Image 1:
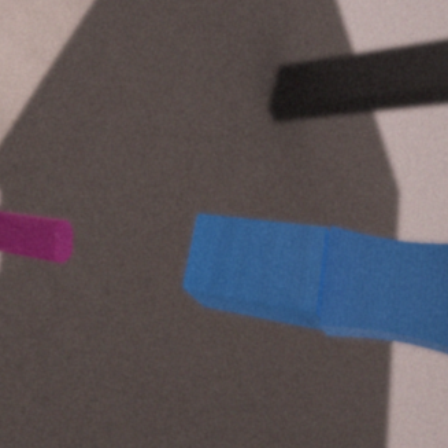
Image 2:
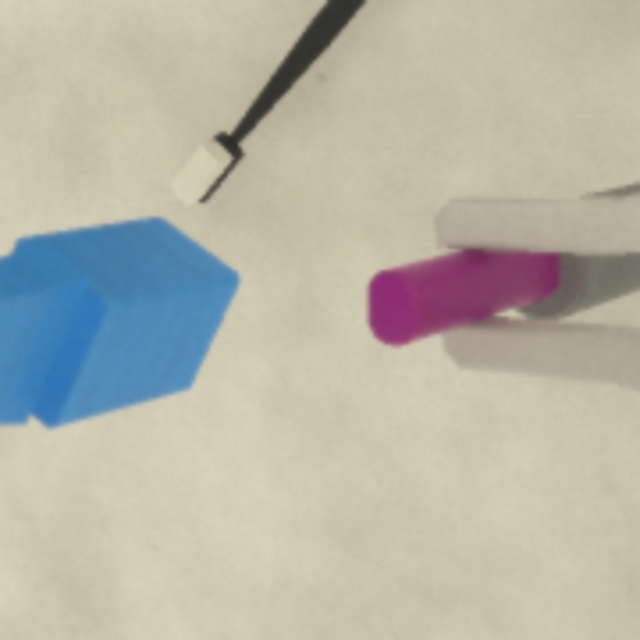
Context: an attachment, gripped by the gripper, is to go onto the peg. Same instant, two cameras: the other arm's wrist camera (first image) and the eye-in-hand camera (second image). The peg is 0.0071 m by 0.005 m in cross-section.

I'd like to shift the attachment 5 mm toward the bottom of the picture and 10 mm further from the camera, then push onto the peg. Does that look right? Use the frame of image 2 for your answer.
No. That move goes the wrong way. Roll the attachment 28° anticlockwise, as seen from its tail end. Shift the attachment 5 mm toward the bottom of the picture and 10 mm nearer to the camera. Then push it straight on.
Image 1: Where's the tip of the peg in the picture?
(66, 241)
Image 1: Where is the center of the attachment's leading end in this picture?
(200, 260)
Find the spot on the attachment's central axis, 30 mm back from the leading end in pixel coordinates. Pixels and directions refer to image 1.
(420, 293)
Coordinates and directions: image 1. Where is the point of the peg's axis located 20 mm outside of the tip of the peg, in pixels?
(177, 260)
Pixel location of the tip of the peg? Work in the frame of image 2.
(389, 308)
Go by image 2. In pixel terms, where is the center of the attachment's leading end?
(173, 302)
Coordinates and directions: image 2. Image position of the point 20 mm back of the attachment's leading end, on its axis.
(27, 334)
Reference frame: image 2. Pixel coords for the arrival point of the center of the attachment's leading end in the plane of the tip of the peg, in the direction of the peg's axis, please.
(279, 276)
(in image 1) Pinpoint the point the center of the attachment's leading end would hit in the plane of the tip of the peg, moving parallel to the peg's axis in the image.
(102, 244)
